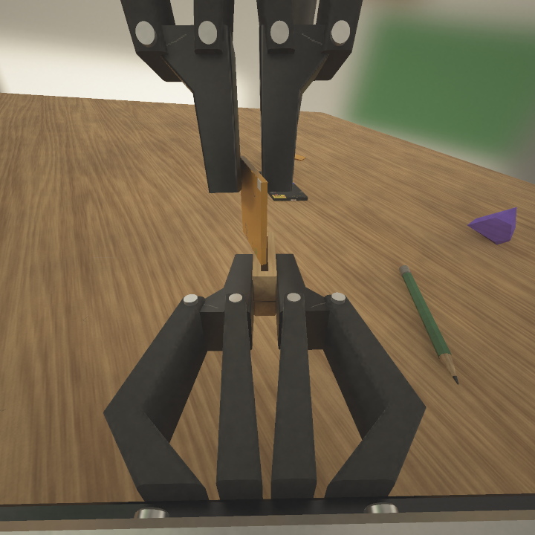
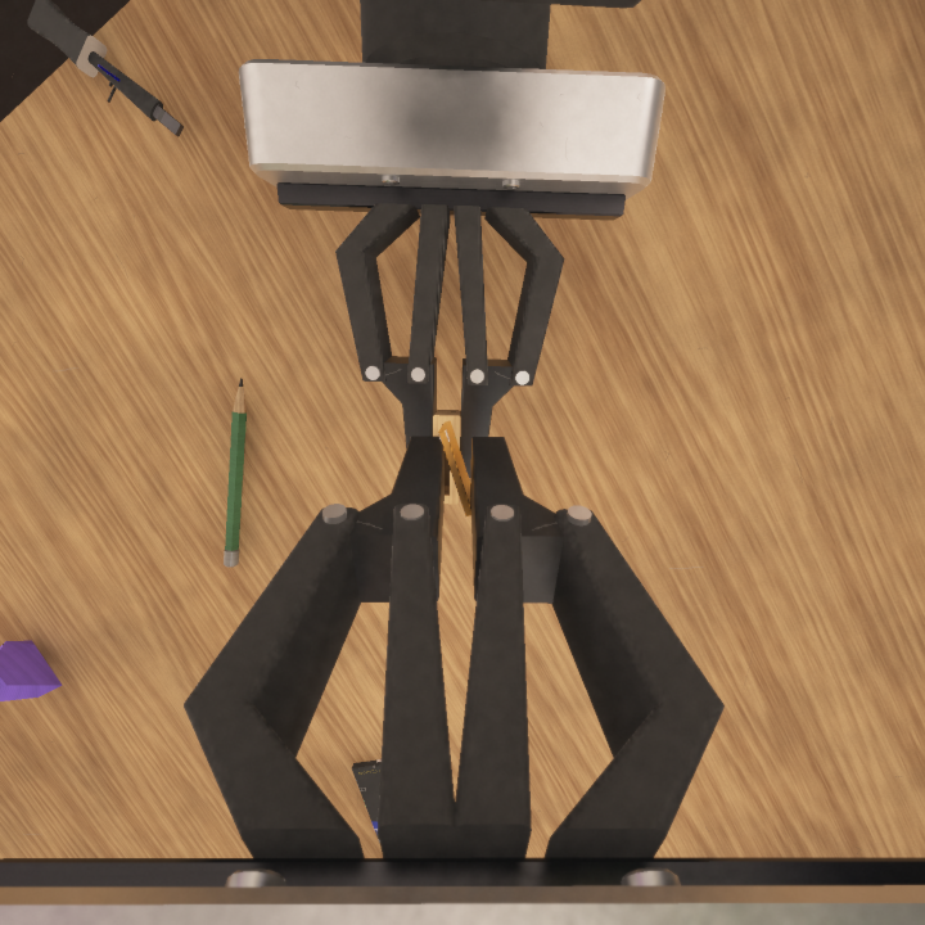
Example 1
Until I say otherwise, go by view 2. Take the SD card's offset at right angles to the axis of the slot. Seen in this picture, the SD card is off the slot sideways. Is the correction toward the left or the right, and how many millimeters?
Toward the left, 4.4 mm

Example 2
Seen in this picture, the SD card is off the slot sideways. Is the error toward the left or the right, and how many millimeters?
Toward the right, 4.4 mm

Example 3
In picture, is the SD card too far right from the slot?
Yes

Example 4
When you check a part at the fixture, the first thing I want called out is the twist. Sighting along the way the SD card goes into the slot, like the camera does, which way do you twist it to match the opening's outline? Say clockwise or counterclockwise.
clockwise

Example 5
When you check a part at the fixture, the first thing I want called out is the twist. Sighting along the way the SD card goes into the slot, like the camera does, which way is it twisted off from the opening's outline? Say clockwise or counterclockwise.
counterclockwise

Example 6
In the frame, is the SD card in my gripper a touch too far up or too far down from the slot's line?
up

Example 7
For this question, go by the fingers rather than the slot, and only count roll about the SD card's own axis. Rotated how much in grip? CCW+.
+18°

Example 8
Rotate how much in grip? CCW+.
-18°

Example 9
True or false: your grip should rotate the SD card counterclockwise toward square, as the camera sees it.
False

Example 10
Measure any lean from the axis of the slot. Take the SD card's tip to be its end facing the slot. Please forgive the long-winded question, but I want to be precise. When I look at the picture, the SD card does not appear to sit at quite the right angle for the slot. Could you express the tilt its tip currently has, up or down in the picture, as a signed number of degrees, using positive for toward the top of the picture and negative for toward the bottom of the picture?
-2°

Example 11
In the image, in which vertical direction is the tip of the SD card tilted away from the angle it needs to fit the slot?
Down

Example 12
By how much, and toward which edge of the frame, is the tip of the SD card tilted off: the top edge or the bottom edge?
2° toward the bottom edge
